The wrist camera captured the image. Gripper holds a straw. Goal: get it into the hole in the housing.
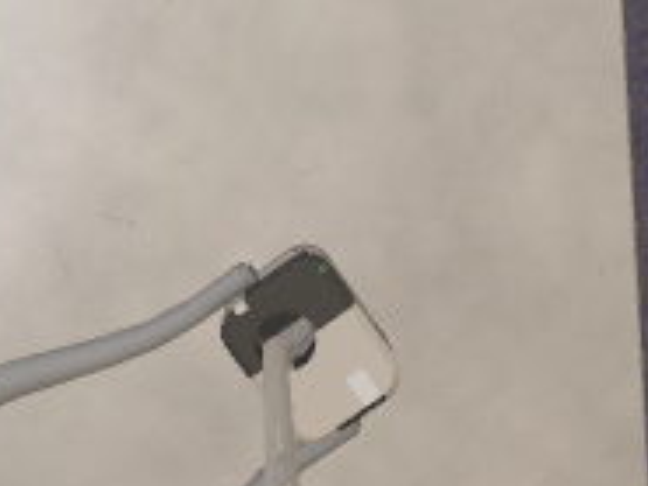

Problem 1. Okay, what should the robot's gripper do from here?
It's lined up and straight, so guide it straight in.
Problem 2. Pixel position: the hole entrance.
(285, 341)
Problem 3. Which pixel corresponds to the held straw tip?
(274, 349)
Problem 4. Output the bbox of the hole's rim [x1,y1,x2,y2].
[254, 311, 316, 371]
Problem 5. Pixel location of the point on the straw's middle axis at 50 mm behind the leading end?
(277, 399)
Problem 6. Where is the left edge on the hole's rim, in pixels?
(254, 341)
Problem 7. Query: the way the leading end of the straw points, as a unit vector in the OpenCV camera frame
[0.02, -0.28, 0.96]
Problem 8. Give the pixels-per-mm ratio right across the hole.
4.3
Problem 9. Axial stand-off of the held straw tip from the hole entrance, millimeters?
Can't tell exactly from nearly end-on: about 0 to 32 mm. A look from the side would help.
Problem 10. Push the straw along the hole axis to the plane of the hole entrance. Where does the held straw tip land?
(274, 345)
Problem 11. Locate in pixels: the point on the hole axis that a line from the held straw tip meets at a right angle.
(285, 345)
